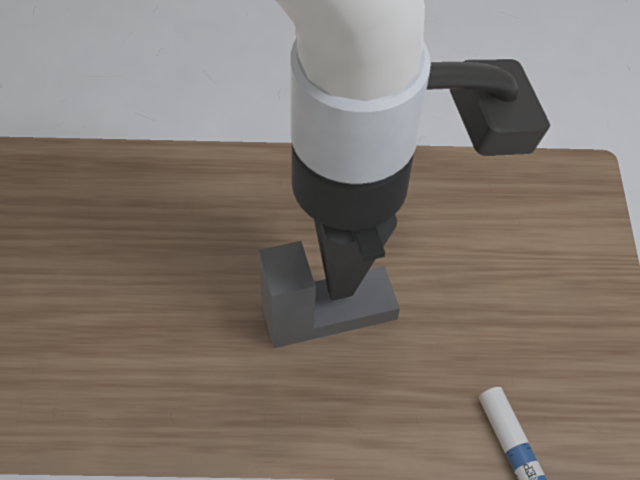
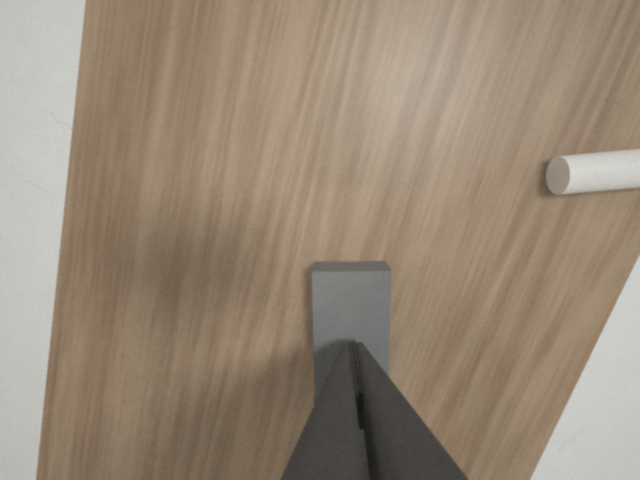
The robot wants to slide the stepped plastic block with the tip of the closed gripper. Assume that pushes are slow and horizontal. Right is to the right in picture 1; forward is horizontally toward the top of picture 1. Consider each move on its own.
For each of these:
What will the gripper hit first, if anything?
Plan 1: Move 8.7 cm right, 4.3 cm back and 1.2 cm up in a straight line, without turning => Nothing
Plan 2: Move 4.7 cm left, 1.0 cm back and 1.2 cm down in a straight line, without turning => The stepped plastic block
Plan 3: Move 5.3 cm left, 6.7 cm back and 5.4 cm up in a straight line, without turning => The stepped plastic block
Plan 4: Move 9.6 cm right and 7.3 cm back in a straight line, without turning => Nothing
